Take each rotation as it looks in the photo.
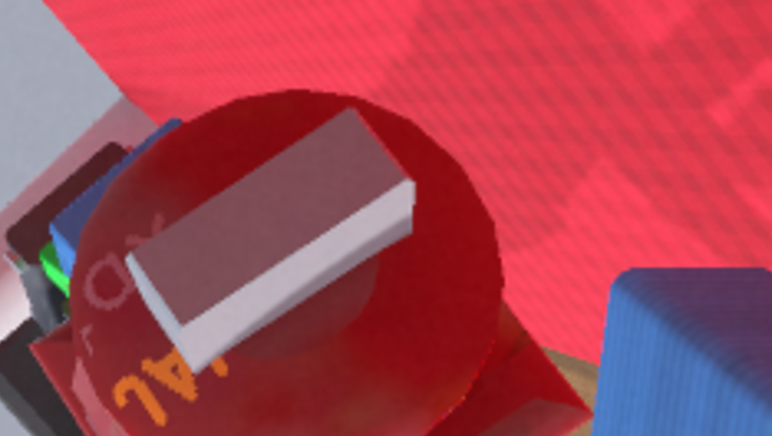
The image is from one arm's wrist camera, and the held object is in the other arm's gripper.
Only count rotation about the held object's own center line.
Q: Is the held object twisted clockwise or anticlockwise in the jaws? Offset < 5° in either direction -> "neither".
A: Clockwise

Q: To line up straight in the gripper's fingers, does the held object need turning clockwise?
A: No
